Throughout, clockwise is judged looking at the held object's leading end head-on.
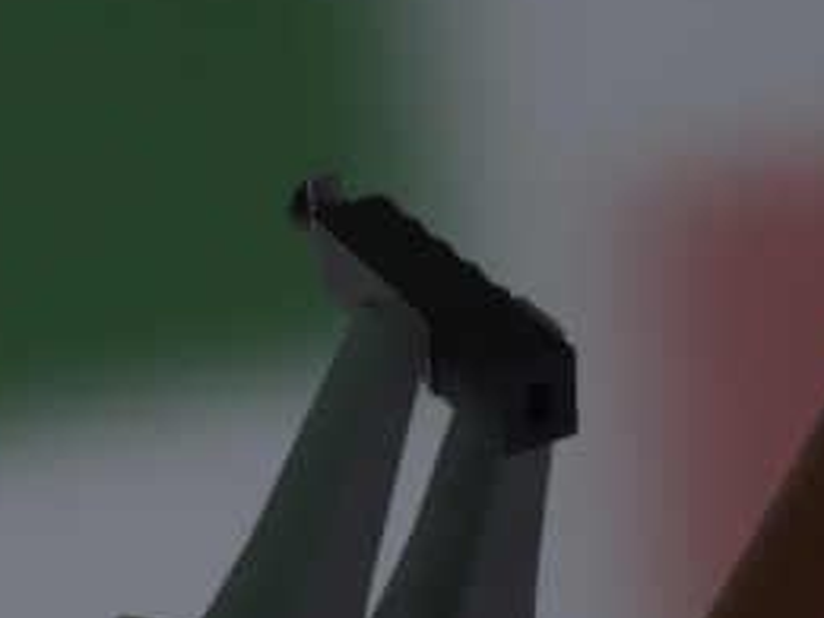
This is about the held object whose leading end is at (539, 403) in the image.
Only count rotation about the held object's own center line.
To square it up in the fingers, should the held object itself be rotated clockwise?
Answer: Yes
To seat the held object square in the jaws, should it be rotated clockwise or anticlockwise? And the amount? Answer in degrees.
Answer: Clockwise, 20°
